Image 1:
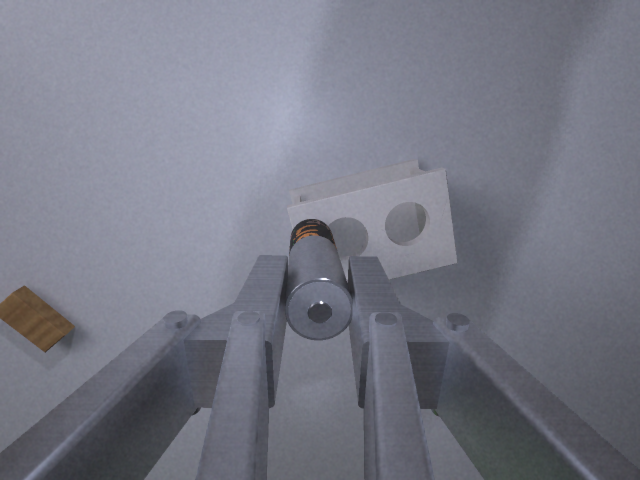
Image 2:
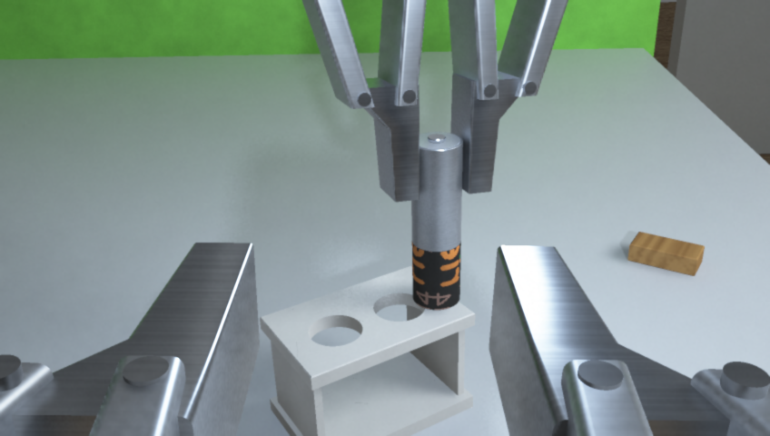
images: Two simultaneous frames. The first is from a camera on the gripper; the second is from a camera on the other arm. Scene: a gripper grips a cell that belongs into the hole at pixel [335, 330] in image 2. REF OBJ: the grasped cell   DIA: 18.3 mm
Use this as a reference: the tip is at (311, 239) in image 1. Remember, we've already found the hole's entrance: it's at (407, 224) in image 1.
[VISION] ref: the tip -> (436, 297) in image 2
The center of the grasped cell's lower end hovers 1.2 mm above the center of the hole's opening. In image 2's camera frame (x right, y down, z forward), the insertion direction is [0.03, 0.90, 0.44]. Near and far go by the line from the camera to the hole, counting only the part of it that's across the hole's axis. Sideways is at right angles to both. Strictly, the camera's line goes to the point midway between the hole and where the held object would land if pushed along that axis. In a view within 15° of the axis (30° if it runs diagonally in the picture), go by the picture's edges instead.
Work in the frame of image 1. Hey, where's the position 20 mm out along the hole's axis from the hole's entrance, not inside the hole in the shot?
(421, 238)
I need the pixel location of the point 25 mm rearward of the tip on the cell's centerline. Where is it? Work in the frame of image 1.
(313, 258)
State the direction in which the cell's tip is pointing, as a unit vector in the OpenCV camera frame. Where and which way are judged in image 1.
[-0.06, -0.30, 0.95]
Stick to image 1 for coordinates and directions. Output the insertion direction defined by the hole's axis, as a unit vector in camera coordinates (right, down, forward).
[-0.06, -0.31, 0.95]
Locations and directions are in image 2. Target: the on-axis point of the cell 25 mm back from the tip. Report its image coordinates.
(436, 240)
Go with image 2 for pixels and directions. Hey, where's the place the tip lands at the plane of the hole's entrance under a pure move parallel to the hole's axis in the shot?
(436, 300)
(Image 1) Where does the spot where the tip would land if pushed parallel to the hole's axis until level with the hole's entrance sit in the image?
(311, 238)
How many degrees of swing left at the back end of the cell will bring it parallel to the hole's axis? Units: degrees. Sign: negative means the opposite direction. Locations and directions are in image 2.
0
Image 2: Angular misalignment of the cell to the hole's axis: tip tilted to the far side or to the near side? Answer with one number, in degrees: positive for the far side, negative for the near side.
1
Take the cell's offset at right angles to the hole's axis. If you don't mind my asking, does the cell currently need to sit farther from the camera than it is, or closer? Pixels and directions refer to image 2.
closer
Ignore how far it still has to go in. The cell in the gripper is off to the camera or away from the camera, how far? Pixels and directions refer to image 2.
Away from the camera, 18 mm.
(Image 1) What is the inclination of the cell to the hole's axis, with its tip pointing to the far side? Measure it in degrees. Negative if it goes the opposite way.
1
